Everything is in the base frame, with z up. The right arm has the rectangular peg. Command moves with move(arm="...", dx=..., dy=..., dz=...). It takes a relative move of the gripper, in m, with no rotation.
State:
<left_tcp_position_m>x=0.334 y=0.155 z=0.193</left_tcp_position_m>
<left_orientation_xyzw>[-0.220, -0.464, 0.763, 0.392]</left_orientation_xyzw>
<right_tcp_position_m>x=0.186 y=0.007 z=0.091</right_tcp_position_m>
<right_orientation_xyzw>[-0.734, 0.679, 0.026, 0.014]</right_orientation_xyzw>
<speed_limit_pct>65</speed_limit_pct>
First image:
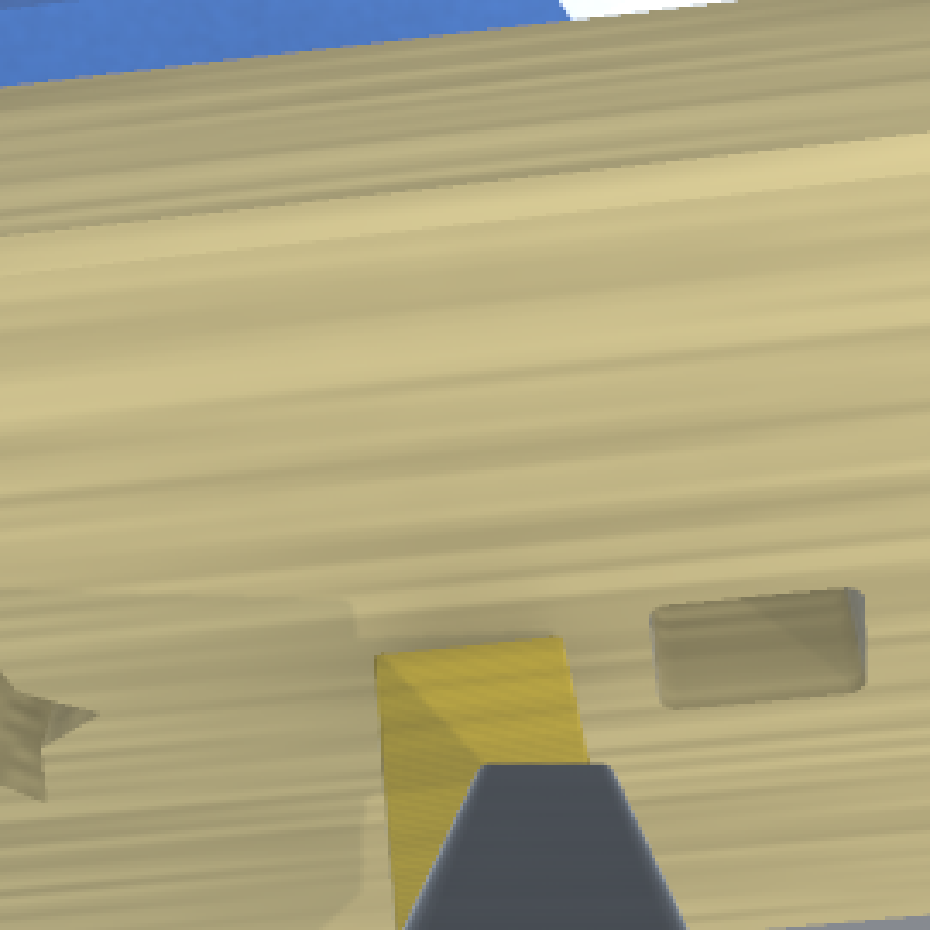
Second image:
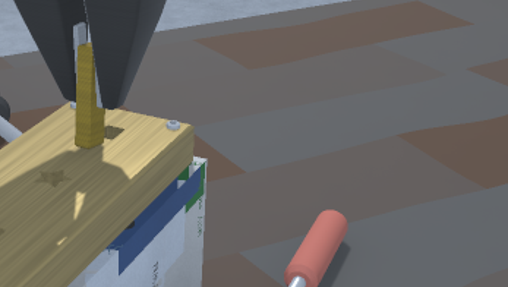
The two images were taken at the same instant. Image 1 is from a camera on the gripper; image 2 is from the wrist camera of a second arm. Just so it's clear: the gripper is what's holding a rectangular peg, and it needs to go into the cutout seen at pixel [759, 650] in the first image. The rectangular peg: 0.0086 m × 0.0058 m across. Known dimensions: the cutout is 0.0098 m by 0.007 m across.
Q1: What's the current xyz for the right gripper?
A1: x=0.186 y=0.007 z=0.091
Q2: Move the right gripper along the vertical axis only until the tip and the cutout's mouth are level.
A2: move(arm="right", dx=0.000, dy=0.000, dz=-0.001)
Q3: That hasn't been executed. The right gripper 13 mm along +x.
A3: move(arm="right", dx=0.013, dy=0.000, dz=0.000)
